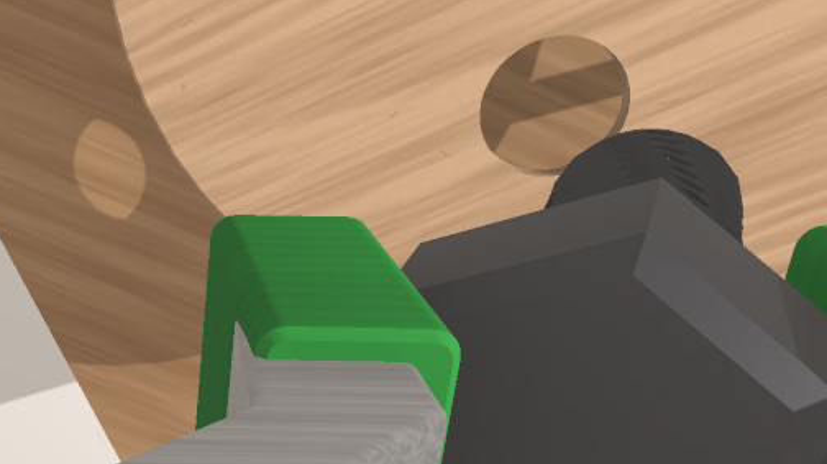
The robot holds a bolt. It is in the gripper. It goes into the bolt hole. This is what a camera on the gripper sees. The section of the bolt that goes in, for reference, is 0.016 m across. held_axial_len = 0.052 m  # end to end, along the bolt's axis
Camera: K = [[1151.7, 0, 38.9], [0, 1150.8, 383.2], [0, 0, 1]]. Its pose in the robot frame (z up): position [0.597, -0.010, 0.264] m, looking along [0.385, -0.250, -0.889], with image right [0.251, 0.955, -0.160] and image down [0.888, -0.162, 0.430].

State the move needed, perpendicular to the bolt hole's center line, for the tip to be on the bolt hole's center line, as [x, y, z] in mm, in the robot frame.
[-2.1, 0.1, 0.0]
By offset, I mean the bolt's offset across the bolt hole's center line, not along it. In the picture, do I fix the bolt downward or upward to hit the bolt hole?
Fix it upward in the picture.
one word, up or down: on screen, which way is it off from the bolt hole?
down
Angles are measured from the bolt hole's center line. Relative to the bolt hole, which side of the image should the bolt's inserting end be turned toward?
Left
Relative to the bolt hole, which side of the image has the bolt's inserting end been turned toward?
Right
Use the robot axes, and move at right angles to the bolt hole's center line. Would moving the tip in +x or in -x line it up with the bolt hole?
-x
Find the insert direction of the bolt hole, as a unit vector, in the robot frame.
[0.00, 0.00, -1.00]
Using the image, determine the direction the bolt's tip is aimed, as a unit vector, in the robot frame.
[0.06, 0.34, -0.94]
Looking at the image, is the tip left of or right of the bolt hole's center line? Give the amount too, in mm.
Right, 0.5 mm
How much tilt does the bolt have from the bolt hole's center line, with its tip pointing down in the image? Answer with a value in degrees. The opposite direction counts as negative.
-2
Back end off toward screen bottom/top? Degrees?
Toward screen bottom, 2°
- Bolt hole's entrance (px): (553, 107)
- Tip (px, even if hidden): (643, 211)
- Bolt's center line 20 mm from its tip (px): (621, 286)
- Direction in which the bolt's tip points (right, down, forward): [0.49, -0.41, 0.77]
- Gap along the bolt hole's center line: 33.7 mm
